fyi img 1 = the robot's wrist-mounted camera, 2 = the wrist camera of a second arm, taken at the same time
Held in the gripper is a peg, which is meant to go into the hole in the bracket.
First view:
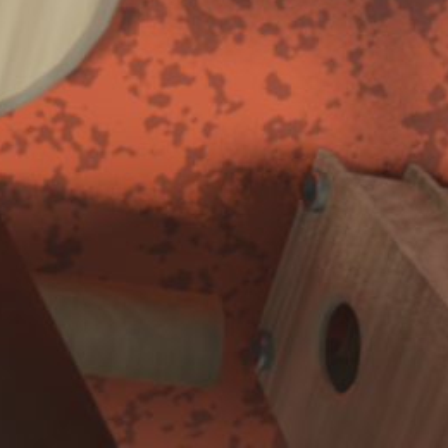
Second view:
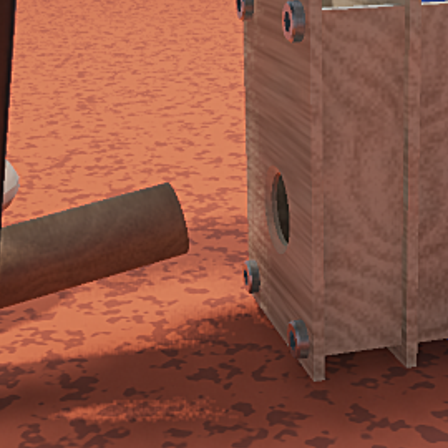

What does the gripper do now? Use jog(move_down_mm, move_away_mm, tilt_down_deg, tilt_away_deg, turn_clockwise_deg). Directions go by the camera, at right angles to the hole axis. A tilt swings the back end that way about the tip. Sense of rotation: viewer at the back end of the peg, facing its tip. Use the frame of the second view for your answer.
jog(0.4, 1.6, -10, 3, 0)
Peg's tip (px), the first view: (214, 342)
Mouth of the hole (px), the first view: (333, 346)
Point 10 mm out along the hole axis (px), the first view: (272, 338)
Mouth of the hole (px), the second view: (276, 209)
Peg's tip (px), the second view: (176, 217)
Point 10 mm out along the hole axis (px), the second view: (224, 214)
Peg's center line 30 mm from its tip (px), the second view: (10, 265)
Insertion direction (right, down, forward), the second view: [0.97, -0.08, 0.24]
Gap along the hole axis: 19 mm
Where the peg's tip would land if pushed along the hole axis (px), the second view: (278, 207)
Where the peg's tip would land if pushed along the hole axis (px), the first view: (332, 357)
